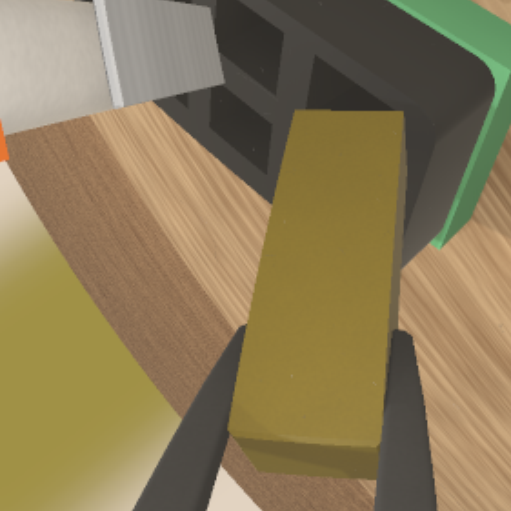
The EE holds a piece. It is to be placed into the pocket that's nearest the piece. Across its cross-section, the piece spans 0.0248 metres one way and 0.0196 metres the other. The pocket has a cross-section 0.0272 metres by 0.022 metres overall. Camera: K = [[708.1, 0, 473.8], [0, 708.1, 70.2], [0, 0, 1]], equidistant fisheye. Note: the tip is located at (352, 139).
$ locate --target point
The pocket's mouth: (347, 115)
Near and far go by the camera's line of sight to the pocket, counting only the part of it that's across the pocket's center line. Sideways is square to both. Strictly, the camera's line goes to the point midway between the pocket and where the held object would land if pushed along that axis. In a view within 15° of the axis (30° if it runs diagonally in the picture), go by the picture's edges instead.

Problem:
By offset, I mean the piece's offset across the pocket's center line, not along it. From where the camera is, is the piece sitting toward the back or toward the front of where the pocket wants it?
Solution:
front
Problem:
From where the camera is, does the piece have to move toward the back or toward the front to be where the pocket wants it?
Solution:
back
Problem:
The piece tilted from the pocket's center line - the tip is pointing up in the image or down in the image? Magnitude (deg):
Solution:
Up, 30 degrees
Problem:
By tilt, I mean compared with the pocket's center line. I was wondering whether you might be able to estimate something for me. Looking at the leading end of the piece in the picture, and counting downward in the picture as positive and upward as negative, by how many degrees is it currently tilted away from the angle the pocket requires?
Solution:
-30°
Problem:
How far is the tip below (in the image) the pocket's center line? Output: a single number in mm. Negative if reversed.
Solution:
5.5
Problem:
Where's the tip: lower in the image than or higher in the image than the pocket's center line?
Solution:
Lower
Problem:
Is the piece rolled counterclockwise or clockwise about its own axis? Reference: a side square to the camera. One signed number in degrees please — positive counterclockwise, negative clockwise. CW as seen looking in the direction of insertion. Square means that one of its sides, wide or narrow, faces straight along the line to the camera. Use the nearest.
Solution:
11
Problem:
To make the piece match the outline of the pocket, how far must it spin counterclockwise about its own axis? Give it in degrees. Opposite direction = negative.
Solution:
-14
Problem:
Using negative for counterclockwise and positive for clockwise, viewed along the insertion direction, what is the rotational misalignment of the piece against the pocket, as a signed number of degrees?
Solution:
-14°
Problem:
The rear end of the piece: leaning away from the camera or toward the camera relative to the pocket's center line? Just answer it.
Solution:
Toward
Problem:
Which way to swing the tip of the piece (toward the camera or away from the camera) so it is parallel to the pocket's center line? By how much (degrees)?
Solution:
Toward, 17 degrees
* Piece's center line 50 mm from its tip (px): (327, 326)
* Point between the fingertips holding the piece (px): (325, 334)
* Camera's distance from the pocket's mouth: 18.1 cm
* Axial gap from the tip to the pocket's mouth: 10.5 mm
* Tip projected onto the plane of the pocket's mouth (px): (380, 119)
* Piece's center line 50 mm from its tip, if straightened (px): (190, 255)
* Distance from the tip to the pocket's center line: 11.1 mm
